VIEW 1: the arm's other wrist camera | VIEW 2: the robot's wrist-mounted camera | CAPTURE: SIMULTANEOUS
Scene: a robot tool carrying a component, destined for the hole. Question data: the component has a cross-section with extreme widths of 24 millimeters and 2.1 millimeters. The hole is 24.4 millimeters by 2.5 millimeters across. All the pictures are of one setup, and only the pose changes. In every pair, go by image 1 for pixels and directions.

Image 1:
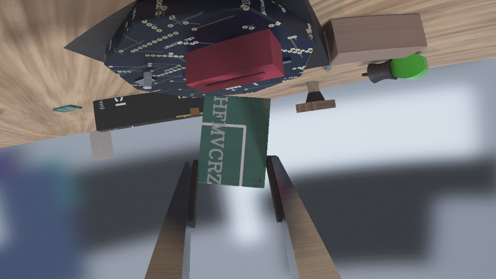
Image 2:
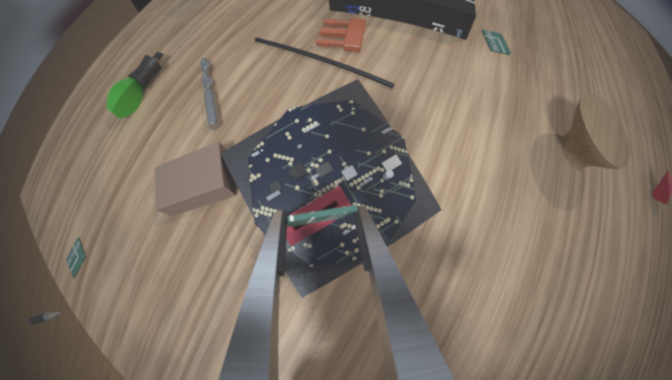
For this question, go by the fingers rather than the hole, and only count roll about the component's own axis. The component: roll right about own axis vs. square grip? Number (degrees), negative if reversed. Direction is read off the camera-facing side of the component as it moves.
-7
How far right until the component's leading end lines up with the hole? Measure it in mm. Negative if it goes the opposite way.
-1
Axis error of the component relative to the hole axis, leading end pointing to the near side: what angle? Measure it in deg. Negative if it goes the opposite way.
4
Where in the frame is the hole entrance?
(234, 79)
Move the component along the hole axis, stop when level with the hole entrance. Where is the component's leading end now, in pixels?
(236, 77)

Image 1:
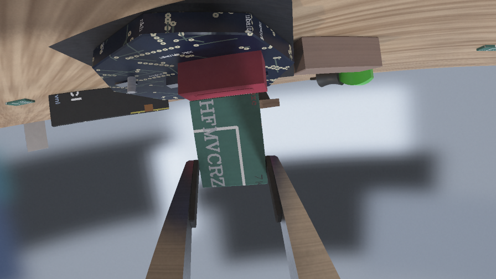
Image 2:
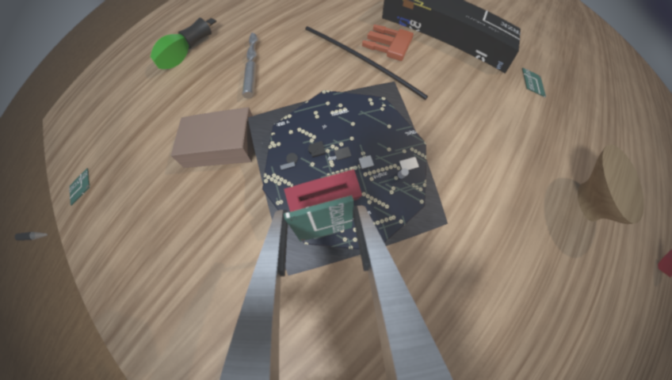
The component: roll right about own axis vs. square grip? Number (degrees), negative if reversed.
-11
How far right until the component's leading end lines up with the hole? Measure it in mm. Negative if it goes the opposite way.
0
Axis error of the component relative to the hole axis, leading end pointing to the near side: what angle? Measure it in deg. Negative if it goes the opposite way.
15
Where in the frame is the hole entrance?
(223, 92)
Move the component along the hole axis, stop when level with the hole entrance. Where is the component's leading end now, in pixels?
(222, 78)

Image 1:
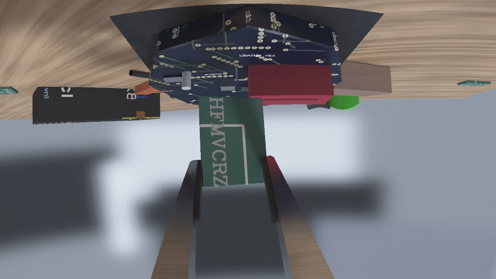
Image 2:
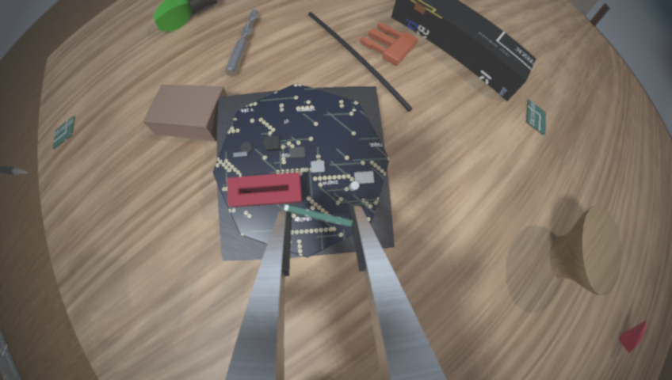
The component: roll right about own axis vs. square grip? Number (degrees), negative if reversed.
17
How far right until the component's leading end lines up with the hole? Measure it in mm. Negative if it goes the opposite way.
24
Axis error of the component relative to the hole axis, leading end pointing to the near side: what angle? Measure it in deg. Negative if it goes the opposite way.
2
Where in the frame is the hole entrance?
(290, 100)
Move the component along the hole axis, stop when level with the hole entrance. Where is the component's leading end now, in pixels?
(231, 89)

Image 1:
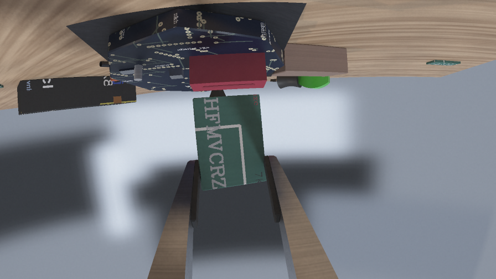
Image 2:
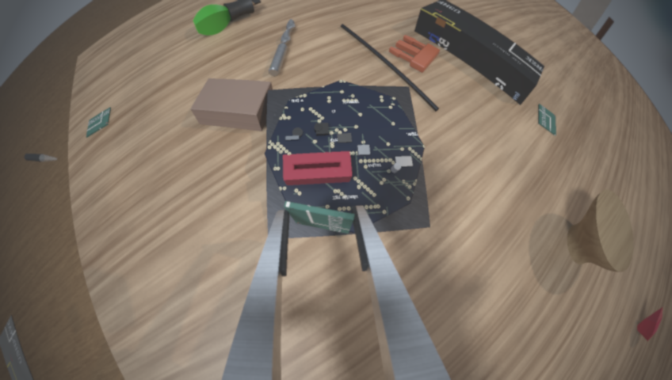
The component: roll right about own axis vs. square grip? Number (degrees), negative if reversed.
15
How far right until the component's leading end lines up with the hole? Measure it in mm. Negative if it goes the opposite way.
1
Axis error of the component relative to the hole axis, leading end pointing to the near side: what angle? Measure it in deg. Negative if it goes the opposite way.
7
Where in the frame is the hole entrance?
(228, 85)
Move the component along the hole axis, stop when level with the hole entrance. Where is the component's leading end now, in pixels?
(225, 62)
